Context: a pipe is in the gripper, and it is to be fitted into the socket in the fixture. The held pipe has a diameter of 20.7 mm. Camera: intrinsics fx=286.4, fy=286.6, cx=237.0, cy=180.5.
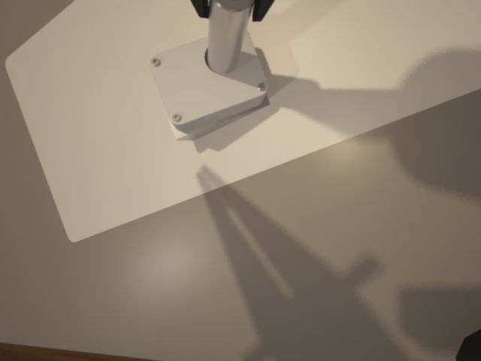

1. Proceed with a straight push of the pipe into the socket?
Not yet. Tilt the pipe's tail end 4 degrees left, pivoting on its tip. Shift the pipe 2.3 mm away from the camera. Then guide it straight in.

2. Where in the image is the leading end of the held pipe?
(222, 59)

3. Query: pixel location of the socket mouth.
(221, 57)

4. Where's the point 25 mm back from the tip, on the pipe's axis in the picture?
(225, 41)

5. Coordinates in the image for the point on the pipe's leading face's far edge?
(222, 44)

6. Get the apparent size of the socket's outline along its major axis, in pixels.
34 px

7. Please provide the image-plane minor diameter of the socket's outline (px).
33 px

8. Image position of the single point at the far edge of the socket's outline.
(221, 40)

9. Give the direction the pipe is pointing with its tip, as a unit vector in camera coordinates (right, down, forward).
[-0.12, 0.01, 0.99]

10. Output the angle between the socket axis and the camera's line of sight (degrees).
25 degrees

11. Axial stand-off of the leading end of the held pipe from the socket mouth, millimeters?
2.1 mm

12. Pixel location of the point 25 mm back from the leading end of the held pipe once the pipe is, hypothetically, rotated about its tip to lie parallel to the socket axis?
(222, 40)

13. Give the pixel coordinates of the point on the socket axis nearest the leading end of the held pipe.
(221, 55)

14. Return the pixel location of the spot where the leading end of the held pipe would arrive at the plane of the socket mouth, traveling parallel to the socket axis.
(222, 60)
